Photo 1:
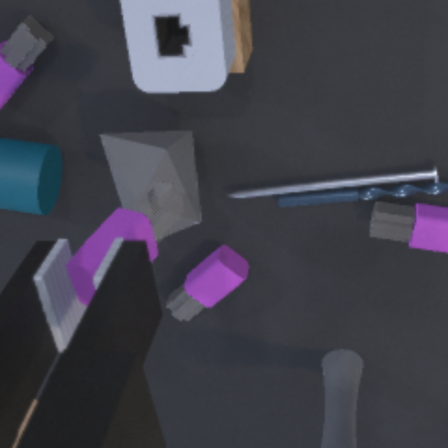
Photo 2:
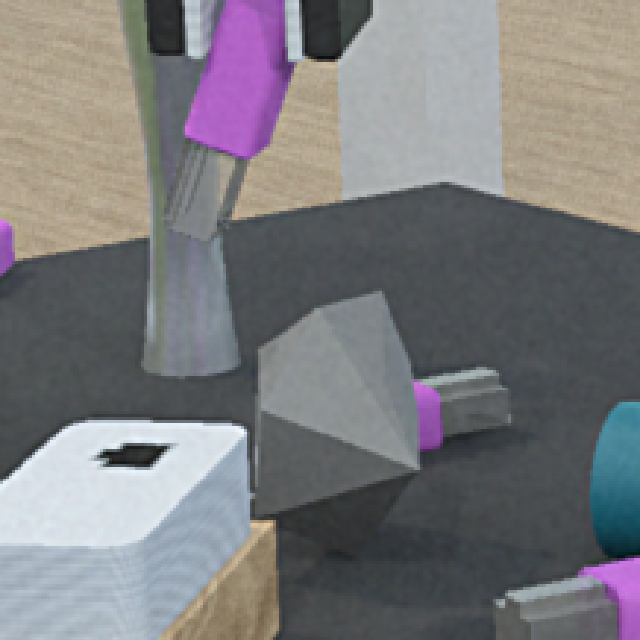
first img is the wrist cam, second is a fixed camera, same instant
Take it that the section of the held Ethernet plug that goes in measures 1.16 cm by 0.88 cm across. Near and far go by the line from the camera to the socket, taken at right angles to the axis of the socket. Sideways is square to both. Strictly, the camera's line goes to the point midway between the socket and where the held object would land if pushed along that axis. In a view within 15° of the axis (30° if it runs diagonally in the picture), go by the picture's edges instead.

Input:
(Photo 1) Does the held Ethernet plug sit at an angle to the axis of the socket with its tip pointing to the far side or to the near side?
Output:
Near side
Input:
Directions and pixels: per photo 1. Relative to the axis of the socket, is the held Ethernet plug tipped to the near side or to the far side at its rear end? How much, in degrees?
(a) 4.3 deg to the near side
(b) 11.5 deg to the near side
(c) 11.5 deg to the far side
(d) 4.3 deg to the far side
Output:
c
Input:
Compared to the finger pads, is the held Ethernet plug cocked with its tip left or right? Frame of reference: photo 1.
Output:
Right
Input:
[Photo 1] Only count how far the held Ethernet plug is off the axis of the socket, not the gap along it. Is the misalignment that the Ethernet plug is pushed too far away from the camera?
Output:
Yes
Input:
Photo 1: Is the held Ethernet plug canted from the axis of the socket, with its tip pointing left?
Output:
No
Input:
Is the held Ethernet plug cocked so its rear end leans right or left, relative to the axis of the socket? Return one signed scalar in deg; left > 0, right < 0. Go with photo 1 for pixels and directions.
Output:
15.9
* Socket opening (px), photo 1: (169, 36)
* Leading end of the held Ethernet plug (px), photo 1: (167, 199)
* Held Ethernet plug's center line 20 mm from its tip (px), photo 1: (127, 243)
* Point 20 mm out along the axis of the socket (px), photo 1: (149, 66)
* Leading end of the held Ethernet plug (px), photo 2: (198, 229)
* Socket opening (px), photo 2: (137, 455)
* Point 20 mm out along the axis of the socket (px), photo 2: (130, 325)
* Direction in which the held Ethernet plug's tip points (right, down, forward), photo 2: [-0.34, 0.91, 0.24]
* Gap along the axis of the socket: 25.8 mm
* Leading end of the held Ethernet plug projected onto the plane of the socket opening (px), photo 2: (206, 387)
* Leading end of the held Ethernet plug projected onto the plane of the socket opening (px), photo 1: (187, 149)
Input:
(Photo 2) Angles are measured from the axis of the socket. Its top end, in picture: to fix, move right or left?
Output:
left
